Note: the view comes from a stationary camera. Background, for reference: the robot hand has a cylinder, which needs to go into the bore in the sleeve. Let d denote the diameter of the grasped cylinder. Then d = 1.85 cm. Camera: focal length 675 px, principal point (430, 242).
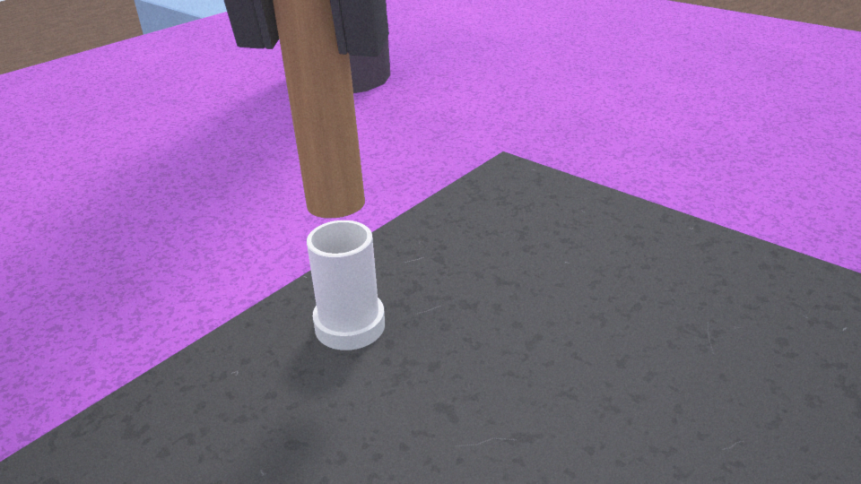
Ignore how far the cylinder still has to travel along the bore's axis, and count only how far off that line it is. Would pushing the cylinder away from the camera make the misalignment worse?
No

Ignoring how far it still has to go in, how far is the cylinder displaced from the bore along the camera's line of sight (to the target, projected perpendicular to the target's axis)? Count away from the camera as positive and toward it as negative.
-16 mm

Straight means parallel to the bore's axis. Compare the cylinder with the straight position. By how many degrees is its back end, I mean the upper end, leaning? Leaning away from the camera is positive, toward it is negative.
+2.8°
